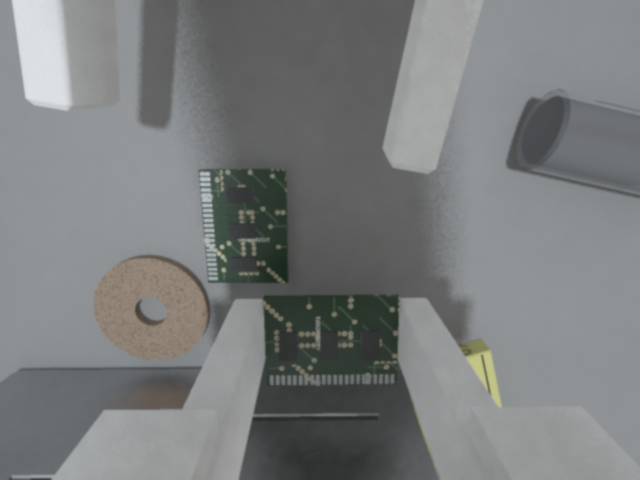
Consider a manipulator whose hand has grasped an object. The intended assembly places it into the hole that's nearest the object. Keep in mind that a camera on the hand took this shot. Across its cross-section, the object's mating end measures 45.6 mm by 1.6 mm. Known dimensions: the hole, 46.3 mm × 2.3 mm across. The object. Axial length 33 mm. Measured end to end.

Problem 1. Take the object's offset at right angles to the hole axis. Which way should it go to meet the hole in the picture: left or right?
Left
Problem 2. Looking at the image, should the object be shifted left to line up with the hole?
Yes
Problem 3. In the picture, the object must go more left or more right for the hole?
More left
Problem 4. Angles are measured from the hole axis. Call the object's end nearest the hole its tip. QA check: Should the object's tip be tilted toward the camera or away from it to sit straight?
The tip should be tilted 5° away from the camera.
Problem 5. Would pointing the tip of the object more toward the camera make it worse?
Yes
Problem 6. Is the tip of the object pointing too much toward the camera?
Yes
